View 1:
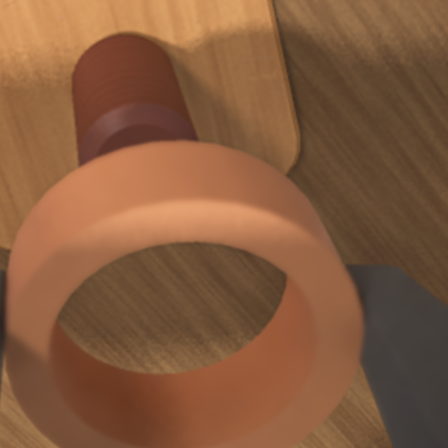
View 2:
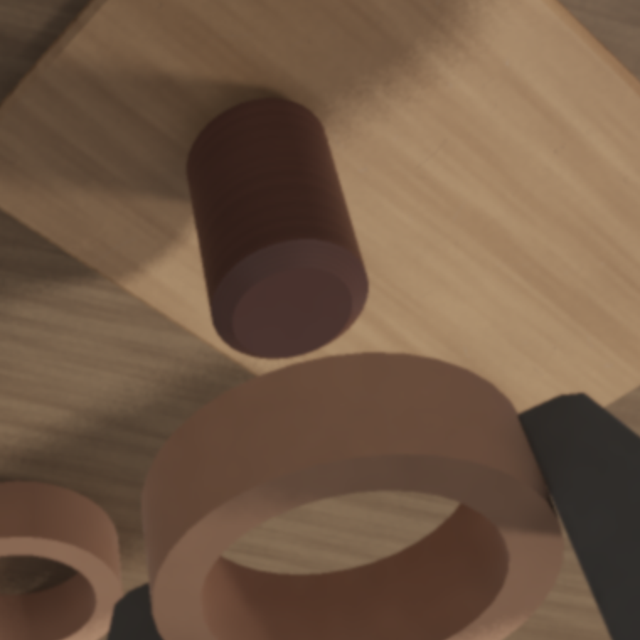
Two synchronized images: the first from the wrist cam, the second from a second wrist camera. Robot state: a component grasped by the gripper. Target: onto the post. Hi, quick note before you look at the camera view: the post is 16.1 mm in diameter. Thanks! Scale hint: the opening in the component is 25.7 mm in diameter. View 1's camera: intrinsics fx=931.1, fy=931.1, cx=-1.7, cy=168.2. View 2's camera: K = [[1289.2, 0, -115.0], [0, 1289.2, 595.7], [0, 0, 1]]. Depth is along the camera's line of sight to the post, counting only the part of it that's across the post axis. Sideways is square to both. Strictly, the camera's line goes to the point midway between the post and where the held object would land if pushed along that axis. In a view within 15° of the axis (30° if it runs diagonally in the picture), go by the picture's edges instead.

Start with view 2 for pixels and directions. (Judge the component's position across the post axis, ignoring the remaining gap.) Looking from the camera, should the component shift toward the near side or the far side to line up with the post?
Far side
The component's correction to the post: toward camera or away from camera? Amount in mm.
Away from camera, 0.6 mm.
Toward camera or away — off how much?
0.6 mm toward the camera.
